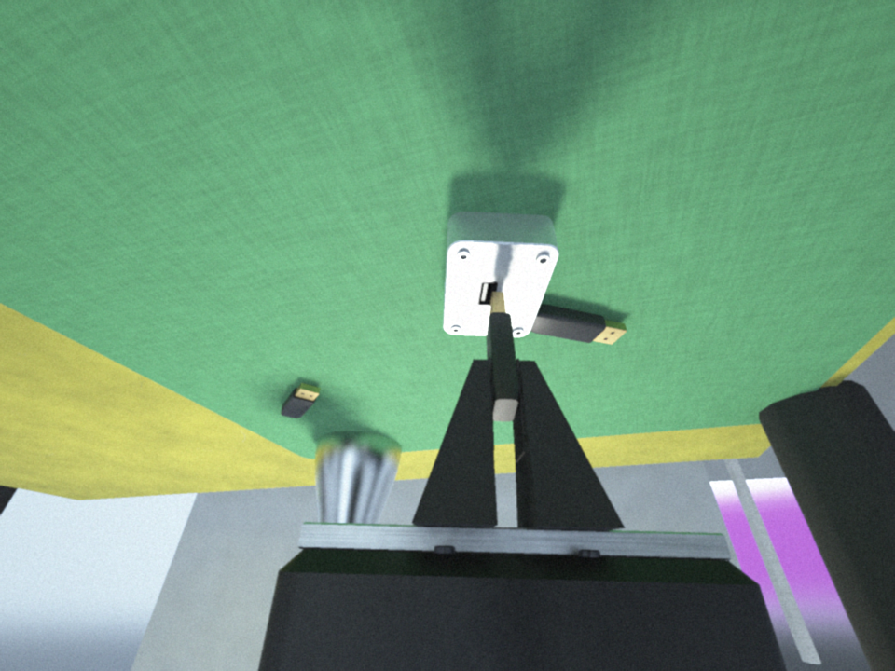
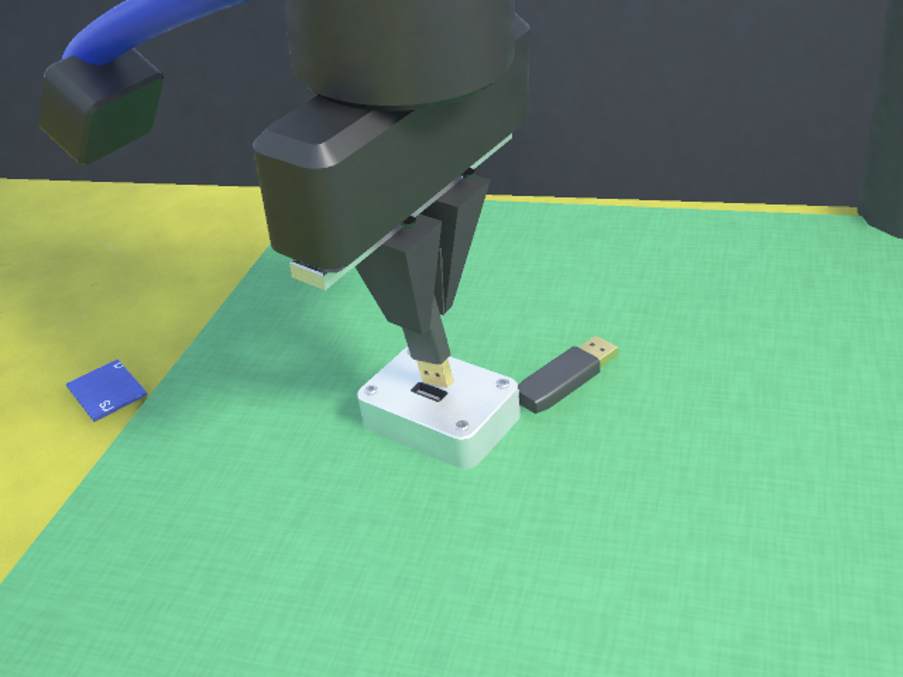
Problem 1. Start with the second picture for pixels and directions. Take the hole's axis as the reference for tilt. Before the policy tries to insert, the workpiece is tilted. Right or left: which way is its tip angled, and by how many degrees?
Right, 6.5 degrees
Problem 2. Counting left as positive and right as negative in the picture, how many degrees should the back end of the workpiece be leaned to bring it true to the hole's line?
-6.5°
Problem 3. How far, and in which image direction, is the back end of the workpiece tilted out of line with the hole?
6.5° to the left
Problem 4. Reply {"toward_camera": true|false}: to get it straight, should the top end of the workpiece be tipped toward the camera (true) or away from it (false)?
{"toward_camera": true}
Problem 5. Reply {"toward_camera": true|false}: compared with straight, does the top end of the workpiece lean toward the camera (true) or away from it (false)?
{"toward_camera": false}
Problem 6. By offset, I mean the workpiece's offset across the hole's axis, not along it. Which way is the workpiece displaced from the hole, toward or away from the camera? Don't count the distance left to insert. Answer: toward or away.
away
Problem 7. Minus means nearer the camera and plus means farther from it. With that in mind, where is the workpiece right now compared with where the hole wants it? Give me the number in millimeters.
+1 mm
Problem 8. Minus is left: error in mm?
4 mm
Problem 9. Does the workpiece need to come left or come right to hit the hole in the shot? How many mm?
Left, 4 mm
